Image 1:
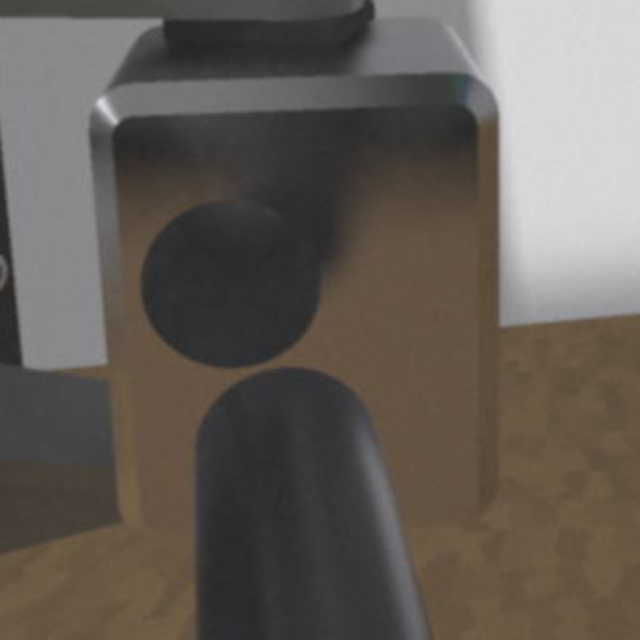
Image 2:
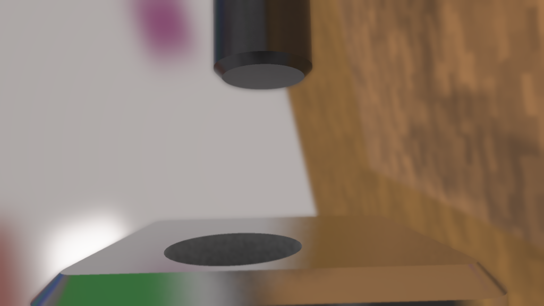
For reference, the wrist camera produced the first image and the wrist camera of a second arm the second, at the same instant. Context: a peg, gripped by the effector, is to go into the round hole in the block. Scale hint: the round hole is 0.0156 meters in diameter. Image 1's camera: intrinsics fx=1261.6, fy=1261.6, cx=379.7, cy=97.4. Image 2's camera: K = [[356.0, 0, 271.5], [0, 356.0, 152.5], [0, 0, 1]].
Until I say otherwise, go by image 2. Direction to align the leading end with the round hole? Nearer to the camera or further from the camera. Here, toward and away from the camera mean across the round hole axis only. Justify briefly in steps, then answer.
Image 2: leading end at (263, 78), round hole at (234, 246)
Image 1: leading end at (284, 443), round hole at (231, 285)
Let g be the gap along the axis, d the offset away from image 2's camera, and s the offset to the right in image 2
s ≈ 4.0 mm
In image 2 it looks 20.9 mm out along the axis: 0.97 g + 0.23 d - 0.01 s = 20.9
In image 1 it looks 5.2 mm across the axis (right is positive): 0.98 d + 0.21 s = 5.2
Solving: g = 20.5 mm, d = 4.4 mm
Answer: Nearer
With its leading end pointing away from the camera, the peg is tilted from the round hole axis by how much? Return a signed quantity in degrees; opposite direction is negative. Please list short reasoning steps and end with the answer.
Leading end at (263, 78)
10 mm back along its center line: (261, 5)
If it were straight, that would be at (261, 2)
The difference has a component of 2.7 px further from the camera
At about 3.4 px/mm, that's 2.7 / 3.4 = 0.8 mm
Its rear end leans asin(0.8 / 10) = 5° that way, so its leading end points nearer to the camera
Answer: -5
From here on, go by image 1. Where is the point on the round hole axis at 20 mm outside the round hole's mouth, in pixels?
(217, 395)
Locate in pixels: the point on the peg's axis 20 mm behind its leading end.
(310, 622)
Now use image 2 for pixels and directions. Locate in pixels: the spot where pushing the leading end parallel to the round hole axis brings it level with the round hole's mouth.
(266, 237)
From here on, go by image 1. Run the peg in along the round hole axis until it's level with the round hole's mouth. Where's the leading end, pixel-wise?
(286, 323)
